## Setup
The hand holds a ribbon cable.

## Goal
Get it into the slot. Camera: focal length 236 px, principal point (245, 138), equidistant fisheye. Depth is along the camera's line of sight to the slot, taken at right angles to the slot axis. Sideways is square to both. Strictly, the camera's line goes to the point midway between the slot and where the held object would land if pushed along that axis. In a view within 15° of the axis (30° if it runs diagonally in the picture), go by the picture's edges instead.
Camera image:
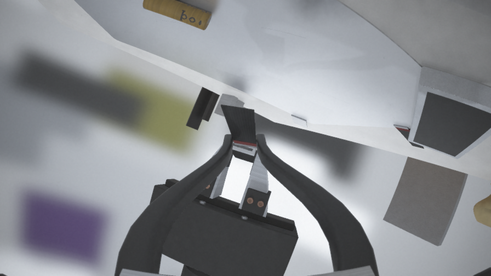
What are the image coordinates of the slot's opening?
(241, 146)

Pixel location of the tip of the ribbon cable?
(245, 145)

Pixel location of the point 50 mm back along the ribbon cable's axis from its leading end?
(239, 116)

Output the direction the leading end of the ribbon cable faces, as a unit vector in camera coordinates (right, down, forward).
[0.06, 0.31, 0.95]

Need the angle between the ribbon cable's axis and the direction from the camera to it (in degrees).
17°

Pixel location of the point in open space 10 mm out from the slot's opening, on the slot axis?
(240, 142)

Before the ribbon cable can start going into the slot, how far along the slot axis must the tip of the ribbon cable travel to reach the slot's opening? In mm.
Hard to tell from this far: roughly 3 to 21 mm. A closer look would help.

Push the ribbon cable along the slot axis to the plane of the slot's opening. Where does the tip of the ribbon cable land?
(247, 149)

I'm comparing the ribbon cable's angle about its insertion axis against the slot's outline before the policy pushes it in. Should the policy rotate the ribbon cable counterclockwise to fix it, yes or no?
No.

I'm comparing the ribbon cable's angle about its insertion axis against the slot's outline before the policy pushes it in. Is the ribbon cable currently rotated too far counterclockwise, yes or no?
Yes.

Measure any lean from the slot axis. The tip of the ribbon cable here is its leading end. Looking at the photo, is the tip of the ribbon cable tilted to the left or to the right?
To the left.

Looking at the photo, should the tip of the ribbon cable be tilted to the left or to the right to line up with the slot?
To the right.

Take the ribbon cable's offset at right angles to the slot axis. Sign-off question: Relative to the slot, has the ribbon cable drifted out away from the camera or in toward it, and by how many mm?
In toward the camera, 4 mm

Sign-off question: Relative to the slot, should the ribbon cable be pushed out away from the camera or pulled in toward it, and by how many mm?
Out away from the camera, 4 mm

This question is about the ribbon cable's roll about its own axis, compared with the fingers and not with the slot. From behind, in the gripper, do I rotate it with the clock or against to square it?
against

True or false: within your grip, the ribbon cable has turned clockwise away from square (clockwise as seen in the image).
True

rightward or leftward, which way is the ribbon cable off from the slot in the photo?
rightward

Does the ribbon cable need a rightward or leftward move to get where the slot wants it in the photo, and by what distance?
Leftward, 3 mm
